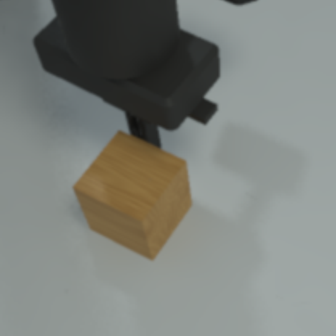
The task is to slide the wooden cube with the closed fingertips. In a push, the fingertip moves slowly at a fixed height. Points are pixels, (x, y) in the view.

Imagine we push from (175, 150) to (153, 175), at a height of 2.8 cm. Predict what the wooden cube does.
It slides along with almost no turn.
